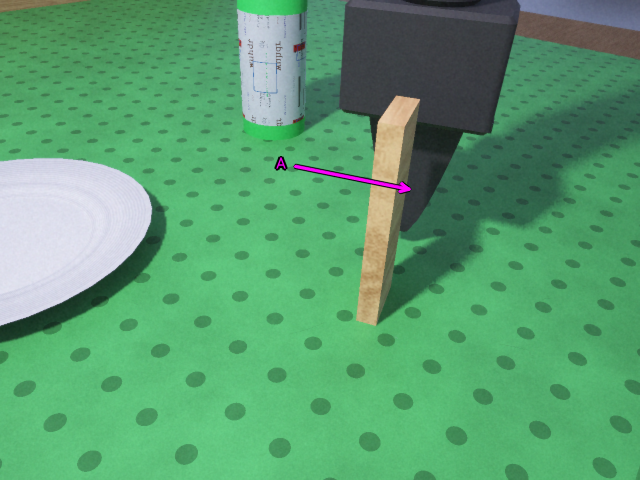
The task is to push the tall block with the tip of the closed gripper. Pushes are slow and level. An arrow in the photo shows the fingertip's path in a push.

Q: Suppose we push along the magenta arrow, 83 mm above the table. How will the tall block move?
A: It starts to tip over.
